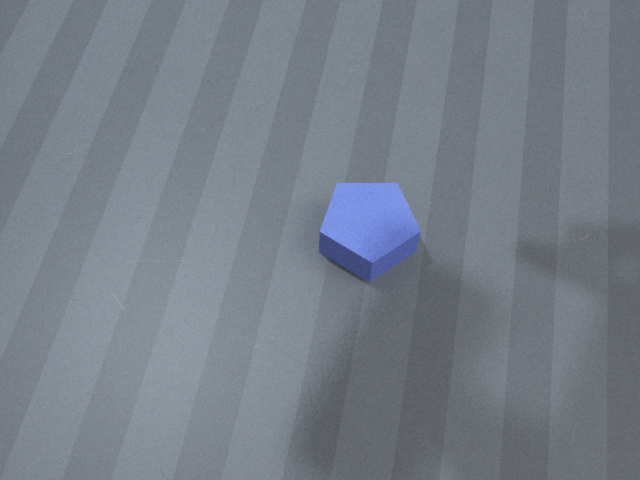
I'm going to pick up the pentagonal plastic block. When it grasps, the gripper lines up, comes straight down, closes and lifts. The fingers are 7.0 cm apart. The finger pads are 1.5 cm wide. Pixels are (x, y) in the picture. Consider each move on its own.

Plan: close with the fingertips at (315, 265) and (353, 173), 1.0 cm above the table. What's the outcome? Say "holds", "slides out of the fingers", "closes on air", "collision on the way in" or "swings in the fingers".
holds

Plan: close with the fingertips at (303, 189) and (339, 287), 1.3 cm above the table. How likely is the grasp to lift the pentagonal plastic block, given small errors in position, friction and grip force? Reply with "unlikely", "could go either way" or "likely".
unlikely

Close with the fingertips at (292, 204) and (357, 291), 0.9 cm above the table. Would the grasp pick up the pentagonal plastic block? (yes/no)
no

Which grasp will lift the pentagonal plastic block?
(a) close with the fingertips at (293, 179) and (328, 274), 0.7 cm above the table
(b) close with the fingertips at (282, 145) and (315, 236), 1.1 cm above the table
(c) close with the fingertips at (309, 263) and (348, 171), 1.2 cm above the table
(c)

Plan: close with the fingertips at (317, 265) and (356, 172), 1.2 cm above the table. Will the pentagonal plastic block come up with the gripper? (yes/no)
yes

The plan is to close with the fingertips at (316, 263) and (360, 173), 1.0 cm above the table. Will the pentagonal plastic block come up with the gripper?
Yes

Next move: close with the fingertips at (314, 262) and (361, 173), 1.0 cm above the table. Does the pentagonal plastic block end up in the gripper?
Yes.

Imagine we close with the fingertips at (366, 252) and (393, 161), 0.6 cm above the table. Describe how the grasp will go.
A finger hits the pentagonal plastic block on the way in.

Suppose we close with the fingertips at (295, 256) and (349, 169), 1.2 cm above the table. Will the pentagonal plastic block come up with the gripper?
No.

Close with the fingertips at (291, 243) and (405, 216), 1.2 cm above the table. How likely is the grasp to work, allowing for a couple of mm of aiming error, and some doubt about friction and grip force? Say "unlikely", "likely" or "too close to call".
too close to call
